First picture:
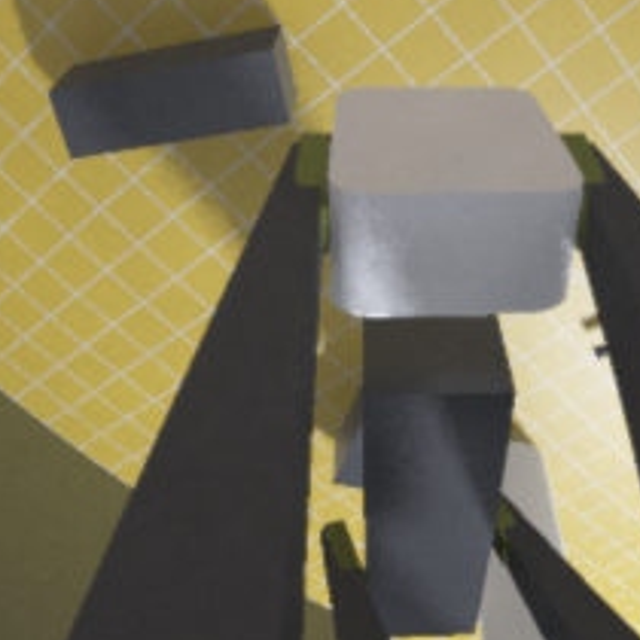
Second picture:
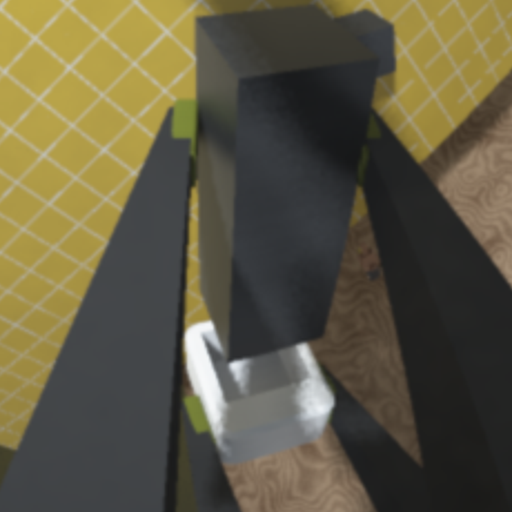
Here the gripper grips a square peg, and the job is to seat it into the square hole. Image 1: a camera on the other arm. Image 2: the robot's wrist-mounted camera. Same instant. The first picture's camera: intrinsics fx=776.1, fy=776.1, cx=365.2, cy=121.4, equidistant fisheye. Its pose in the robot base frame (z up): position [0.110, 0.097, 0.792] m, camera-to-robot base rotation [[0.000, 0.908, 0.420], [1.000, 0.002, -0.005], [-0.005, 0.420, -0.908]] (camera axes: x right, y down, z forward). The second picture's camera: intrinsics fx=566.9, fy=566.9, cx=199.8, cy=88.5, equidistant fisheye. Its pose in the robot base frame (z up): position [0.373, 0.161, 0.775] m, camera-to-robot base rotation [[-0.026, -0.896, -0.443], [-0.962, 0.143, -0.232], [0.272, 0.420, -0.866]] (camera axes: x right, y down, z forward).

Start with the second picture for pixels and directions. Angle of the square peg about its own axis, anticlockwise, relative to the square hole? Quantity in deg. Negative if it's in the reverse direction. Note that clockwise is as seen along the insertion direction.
0

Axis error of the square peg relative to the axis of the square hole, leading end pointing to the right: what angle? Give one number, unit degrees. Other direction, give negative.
0

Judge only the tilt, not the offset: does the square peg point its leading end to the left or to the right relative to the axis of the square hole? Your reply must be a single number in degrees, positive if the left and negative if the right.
0

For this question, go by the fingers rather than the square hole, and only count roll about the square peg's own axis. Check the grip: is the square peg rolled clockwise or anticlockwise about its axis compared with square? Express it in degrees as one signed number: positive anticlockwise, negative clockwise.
17

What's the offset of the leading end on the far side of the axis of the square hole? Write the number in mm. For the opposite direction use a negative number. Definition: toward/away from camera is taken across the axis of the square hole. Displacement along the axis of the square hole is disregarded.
-1.5

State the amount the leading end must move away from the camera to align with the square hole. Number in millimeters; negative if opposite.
1.5
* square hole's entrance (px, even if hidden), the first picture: (437, 236)
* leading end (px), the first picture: (434, 347)
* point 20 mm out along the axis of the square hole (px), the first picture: (433, 314)
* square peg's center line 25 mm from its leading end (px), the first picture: (429, 426)
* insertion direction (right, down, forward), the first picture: [0.00, -0.93, -0.36]
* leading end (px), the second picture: (259, 313)
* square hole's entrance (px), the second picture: (254, 355)
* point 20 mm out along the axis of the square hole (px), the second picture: (258, 324)
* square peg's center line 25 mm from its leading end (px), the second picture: (264, 263)
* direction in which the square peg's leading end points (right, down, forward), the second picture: [0.01, 0.87, 0.50]
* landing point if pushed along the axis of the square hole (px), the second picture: (254, 358)
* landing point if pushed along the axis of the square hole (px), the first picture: (440, 239)
